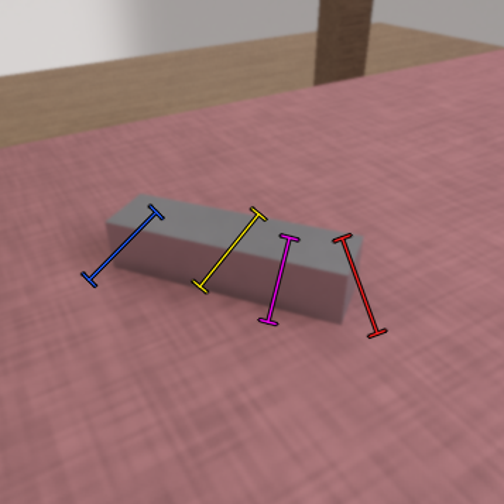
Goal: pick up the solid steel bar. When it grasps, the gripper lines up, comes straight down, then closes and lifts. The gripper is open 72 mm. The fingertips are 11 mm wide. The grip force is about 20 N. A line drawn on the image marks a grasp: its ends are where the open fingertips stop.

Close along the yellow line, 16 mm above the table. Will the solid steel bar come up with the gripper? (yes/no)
yes
